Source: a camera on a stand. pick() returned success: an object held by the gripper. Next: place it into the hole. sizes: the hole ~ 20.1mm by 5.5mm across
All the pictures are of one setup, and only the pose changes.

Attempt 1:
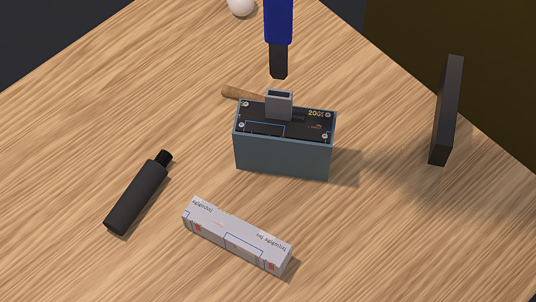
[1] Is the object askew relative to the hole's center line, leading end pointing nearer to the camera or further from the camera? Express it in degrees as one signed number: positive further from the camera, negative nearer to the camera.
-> 0

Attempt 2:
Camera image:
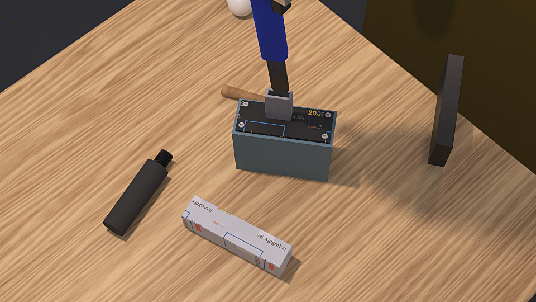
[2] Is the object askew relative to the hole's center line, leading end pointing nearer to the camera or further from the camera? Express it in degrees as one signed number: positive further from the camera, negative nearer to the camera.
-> 0

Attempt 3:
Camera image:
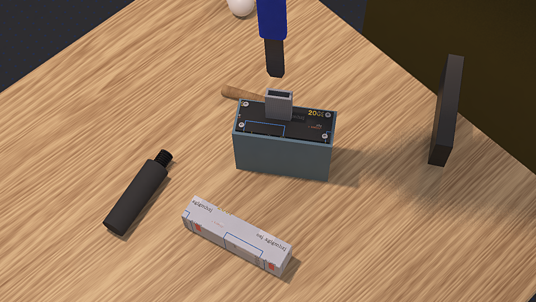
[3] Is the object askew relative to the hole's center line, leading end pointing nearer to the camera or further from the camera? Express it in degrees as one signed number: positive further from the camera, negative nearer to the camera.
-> -3

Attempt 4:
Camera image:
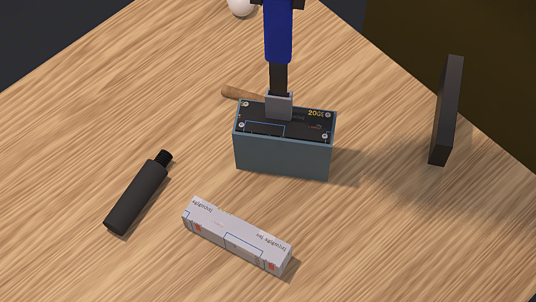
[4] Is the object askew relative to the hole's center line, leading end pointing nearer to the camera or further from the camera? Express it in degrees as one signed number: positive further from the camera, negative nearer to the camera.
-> 0

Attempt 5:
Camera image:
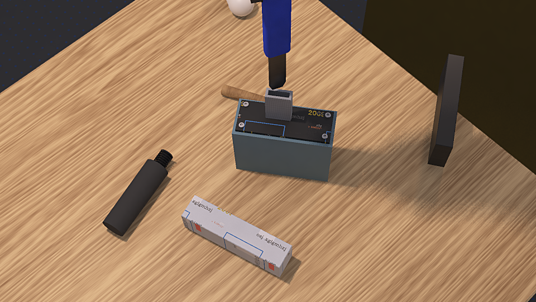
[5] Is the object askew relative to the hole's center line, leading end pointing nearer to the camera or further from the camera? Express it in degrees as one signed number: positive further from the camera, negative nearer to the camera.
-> 0

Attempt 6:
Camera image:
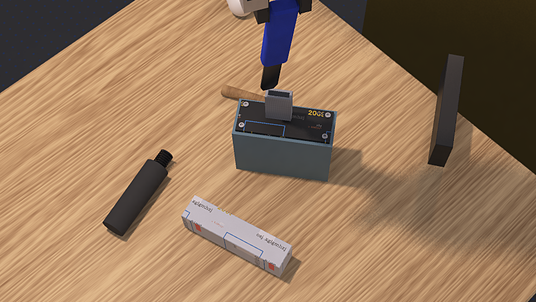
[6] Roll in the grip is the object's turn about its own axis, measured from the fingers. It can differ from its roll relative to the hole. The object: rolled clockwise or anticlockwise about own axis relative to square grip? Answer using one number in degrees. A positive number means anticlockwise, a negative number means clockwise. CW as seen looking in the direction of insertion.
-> 0
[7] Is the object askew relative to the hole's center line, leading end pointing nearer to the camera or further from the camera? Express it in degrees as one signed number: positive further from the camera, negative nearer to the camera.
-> 7

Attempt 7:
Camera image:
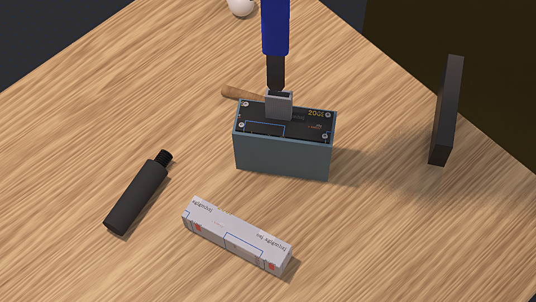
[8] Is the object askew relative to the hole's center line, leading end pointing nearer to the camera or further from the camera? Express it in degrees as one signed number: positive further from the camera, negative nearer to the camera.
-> -2
